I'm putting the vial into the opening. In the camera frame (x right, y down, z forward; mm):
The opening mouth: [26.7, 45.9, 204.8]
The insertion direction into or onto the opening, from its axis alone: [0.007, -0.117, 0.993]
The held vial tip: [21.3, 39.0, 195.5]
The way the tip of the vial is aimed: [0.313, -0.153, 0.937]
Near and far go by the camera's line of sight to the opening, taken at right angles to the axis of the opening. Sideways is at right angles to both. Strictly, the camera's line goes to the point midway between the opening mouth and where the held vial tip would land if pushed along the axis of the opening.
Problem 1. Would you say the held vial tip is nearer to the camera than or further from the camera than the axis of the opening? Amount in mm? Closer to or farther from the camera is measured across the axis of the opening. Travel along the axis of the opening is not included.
9.3 mm nearer
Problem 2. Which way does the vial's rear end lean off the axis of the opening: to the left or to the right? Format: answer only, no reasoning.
left
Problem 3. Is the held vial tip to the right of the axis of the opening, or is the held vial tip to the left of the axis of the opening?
left
